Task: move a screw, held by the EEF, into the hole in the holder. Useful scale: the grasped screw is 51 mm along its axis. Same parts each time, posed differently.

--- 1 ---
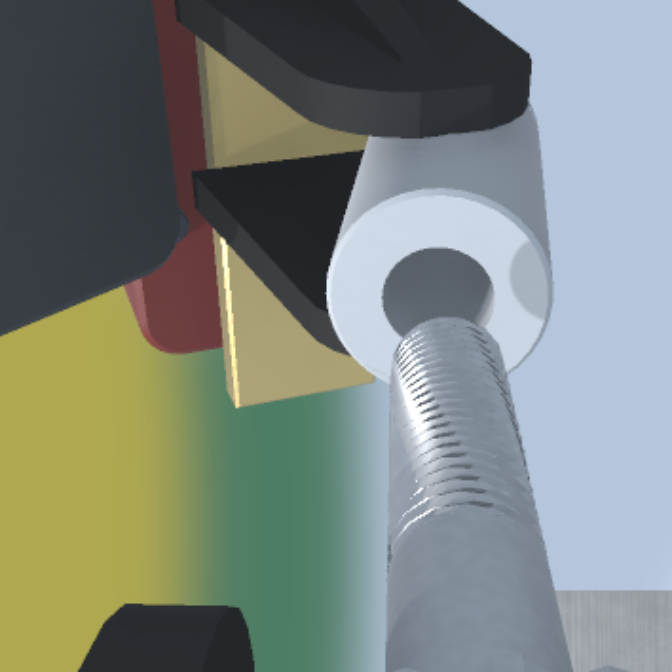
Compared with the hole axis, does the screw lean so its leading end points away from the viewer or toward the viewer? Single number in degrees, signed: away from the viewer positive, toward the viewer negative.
+8
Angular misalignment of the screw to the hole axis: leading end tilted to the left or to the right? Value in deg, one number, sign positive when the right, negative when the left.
-4

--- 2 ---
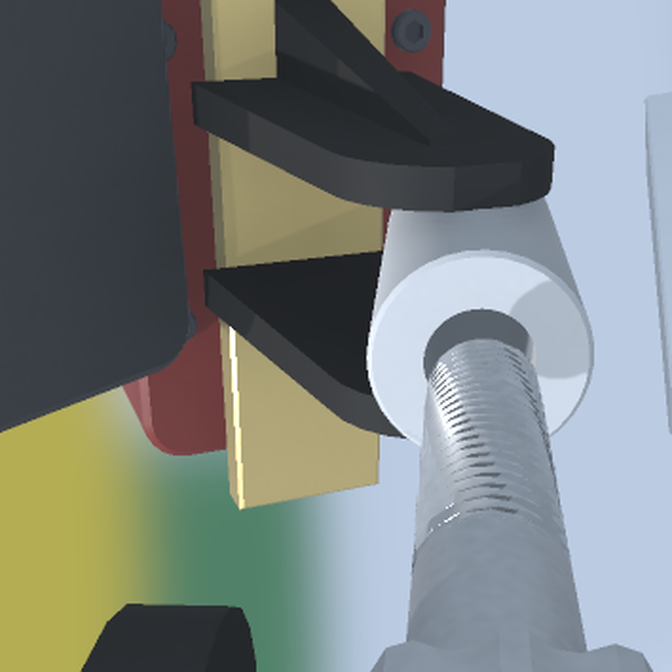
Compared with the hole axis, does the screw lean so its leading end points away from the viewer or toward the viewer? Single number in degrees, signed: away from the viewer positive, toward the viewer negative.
+3
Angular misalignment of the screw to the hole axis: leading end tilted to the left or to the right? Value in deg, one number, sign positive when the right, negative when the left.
+1

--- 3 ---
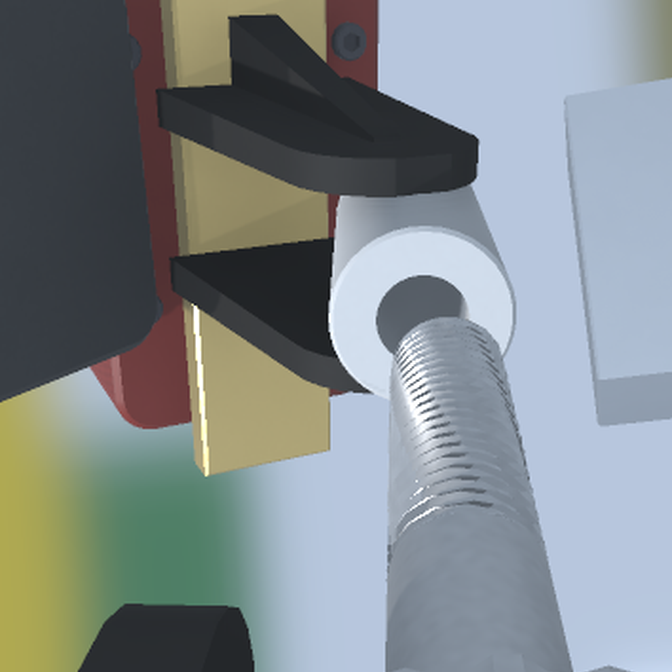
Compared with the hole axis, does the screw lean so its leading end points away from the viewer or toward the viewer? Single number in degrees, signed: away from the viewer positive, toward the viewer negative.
0
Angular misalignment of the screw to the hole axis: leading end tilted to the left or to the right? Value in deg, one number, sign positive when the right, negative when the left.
+2

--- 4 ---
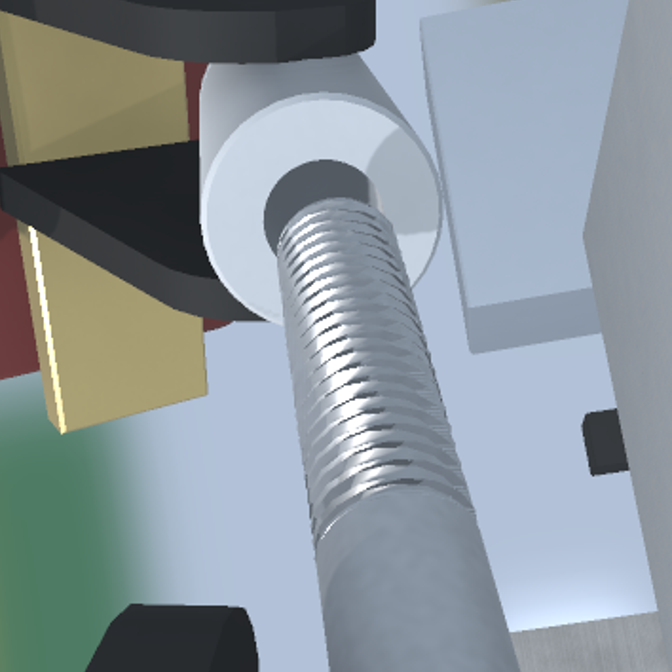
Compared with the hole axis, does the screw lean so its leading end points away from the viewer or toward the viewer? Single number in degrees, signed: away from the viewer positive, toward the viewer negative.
-11
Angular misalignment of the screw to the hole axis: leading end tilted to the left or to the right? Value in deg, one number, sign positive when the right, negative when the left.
+4

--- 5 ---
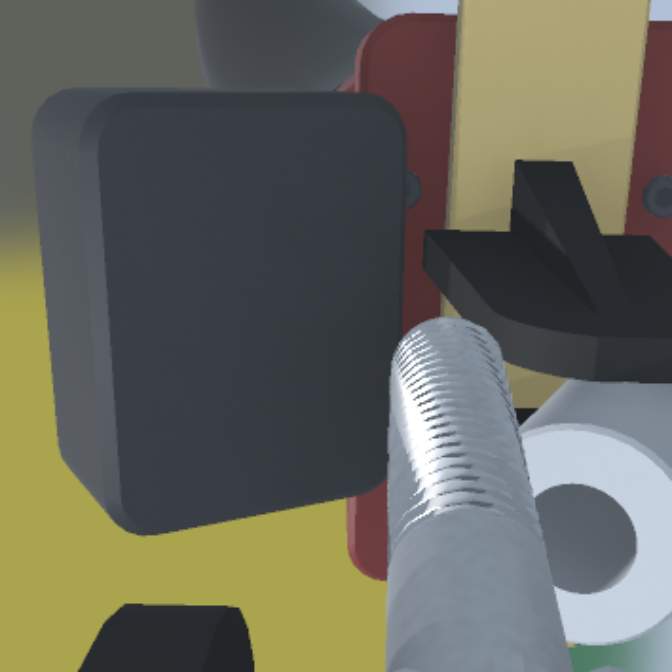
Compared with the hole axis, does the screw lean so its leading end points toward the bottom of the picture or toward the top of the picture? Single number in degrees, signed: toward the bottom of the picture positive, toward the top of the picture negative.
-7
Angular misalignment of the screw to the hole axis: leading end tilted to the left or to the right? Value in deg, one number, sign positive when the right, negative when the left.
-22

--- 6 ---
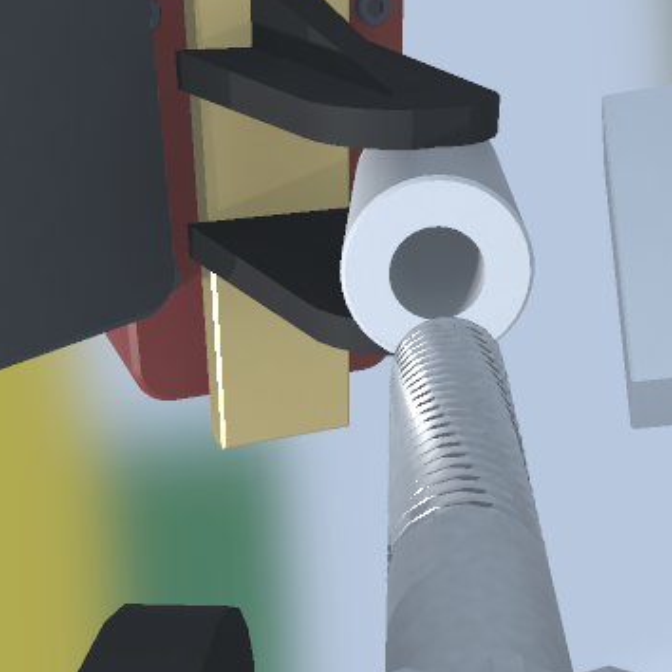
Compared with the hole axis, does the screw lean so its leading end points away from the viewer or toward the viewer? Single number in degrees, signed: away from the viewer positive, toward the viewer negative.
0
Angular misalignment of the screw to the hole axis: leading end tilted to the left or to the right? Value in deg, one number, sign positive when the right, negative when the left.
0

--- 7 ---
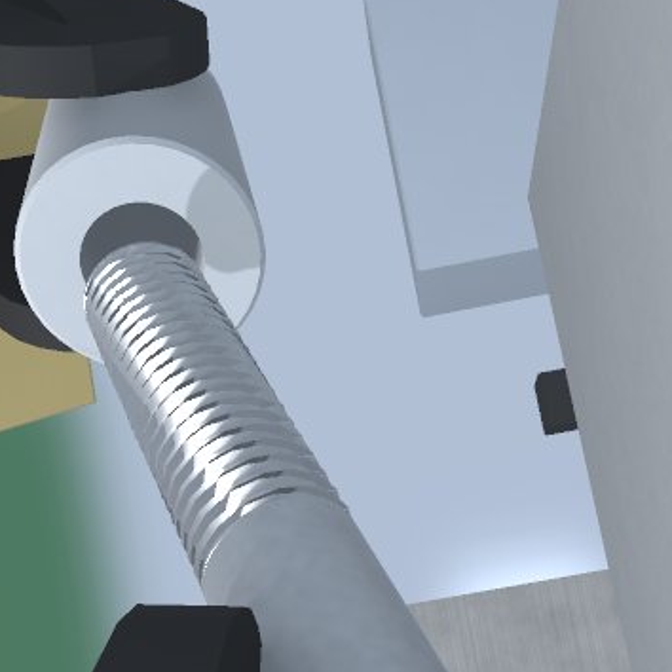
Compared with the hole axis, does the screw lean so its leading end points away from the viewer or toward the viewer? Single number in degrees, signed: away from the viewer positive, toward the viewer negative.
-5
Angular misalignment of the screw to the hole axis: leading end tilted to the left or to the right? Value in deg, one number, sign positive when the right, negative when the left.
-13
